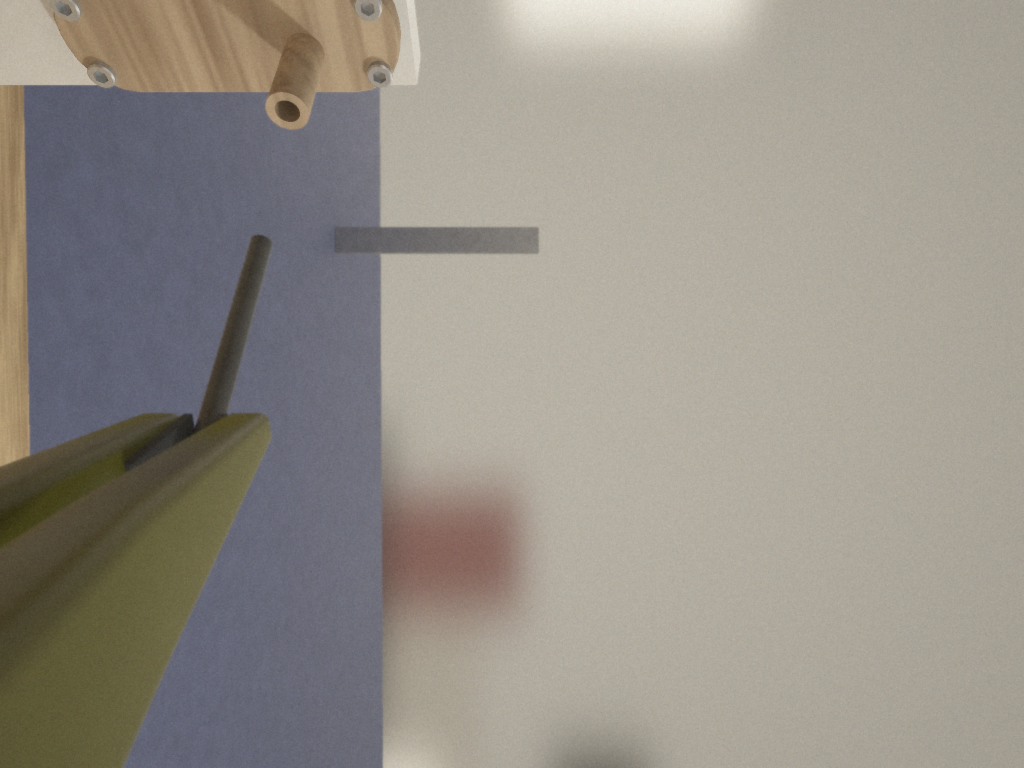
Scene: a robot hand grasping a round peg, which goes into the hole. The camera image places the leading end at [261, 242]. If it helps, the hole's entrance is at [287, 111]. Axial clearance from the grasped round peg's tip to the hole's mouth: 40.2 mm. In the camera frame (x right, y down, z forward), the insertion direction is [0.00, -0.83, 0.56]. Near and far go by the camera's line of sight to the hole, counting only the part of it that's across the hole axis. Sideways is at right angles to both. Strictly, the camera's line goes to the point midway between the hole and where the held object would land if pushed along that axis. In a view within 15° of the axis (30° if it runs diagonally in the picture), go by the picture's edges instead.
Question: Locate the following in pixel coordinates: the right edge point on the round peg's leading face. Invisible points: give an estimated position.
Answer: [272, 246]

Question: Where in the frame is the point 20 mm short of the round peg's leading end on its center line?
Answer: [238, 324]

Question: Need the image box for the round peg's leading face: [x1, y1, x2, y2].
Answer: [250, 234, 272, 250]

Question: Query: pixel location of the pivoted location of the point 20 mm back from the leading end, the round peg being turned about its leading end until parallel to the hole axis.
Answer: [238, 324]

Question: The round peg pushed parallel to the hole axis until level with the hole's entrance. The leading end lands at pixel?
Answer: [298, 113]

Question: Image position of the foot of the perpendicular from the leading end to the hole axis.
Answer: [248, 240]

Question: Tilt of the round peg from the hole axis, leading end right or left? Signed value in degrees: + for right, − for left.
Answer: 0.0

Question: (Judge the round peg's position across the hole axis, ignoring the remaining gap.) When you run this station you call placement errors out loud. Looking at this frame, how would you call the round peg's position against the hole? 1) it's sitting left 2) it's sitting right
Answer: 2

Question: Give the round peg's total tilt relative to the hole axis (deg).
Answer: 0.0
